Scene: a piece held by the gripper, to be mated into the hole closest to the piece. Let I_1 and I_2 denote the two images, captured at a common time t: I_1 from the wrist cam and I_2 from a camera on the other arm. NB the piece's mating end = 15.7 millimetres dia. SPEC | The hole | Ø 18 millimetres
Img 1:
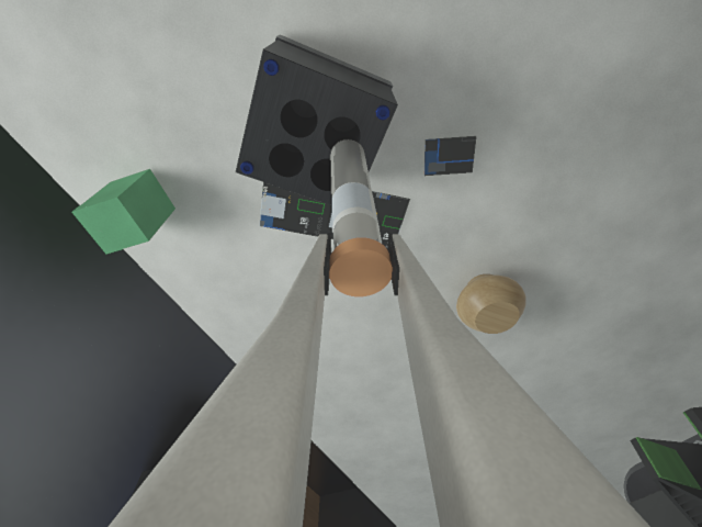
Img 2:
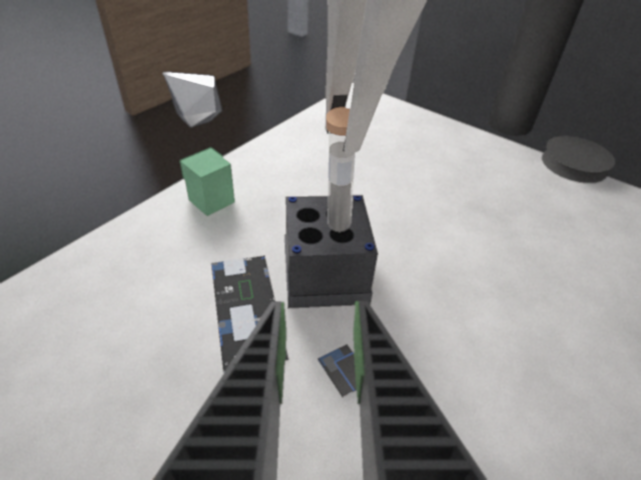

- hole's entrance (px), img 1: (342, 135)
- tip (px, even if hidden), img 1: (347, 155)
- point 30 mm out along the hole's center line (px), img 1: (341, 157)
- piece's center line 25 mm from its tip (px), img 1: (350, 180)
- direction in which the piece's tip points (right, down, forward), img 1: [-0.05, -0.63, 0.78]
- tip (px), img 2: (339, 223)
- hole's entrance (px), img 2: (341, 234)
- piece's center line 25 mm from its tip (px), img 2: (340, 196)
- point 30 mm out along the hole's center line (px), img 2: (345, 201)
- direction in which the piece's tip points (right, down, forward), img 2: [0.00, 0.67, 0.75]
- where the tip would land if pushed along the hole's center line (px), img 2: (337, 238)
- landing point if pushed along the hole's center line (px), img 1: (347, 145)
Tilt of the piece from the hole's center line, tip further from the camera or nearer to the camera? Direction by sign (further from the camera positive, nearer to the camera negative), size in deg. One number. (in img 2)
5
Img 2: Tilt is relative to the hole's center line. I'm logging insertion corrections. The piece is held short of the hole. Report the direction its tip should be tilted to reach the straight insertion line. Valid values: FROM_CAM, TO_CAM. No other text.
TO_CAM
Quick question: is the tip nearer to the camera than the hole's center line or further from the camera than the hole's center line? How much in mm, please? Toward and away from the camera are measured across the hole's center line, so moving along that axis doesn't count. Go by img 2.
4.8 mm nearer
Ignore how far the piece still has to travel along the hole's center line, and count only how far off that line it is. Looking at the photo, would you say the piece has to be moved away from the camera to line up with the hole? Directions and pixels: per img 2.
Yes
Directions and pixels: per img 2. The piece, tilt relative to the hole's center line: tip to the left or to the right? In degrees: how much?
2° right
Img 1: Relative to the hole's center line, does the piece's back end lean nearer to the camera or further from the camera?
further
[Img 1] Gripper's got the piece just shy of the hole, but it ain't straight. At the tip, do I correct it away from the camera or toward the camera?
Away
